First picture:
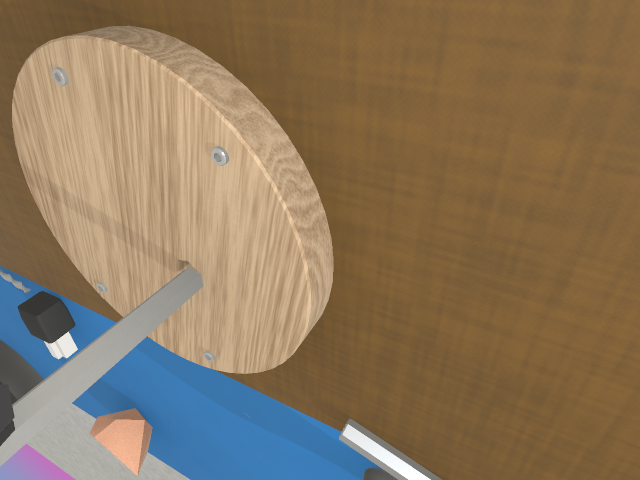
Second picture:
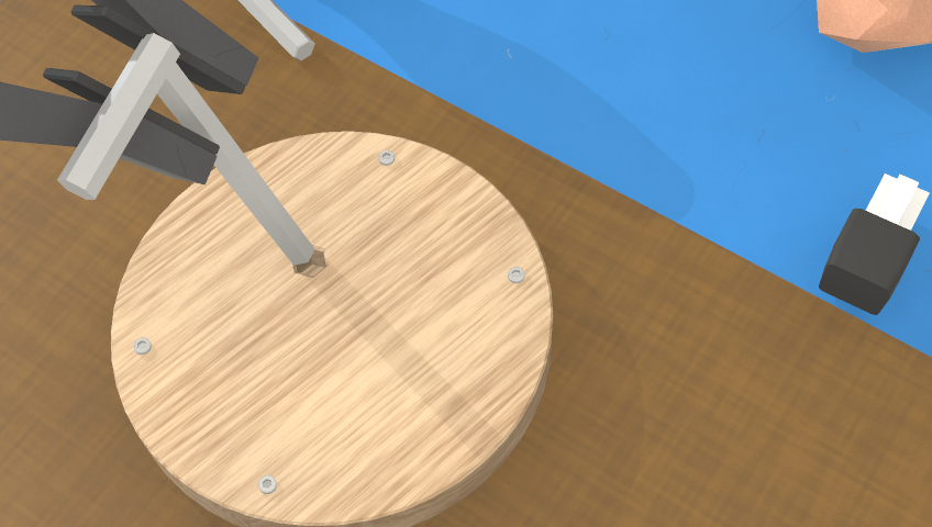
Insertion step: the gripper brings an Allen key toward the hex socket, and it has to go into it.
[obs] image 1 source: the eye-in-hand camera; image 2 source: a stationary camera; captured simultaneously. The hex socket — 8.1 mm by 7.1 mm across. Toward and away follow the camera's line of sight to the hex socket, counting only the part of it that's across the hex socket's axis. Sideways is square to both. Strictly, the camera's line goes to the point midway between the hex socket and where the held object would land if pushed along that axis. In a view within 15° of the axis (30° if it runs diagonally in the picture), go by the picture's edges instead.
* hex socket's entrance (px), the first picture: [187, 273]
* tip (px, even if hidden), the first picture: [193, 278]
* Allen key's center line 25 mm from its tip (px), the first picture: [129, 331]
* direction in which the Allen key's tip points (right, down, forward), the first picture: [0.35, -0.42, 0.84]
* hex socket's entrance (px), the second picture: [310, 260]
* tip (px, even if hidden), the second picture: [301, 252]
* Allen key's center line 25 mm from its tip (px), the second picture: [263, 204]
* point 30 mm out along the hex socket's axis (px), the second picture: [291, 193]
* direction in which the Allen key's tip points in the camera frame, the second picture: [0.23, 0.43, 0.87]
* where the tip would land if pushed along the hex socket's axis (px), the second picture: [301, 254]
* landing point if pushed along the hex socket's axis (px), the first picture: [195, 276]
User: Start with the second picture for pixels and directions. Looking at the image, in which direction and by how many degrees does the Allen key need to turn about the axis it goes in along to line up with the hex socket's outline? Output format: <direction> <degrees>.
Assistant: clockwise 22
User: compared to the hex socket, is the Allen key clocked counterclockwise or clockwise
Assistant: counterclockwise
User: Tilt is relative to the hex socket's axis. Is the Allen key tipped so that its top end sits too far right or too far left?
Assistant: left
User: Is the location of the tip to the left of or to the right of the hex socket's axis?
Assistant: left
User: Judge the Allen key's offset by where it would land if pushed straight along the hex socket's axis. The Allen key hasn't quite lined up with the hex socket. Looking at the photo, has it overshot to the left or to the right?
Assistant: It has overshot to the left.
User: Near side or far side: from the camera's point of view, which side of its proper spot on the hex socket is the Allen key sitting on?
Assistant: Far side
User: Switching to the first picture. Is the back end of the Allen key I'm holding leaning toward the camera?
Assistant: Yes.
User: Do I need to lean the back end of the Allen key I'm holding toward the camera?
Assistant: No.
